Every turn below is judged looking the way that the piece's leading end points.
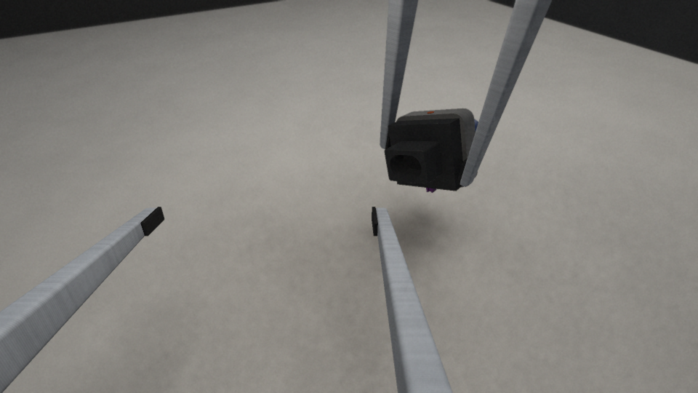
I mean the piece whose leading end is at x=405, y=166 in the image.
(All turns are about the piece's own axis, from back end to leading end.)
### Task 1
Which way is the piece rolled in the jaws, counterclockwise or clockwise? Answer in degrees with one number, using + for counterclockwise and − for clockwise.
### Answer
-21
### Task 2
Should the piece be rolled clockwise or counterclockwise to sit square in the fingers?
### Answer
Counterclockwise
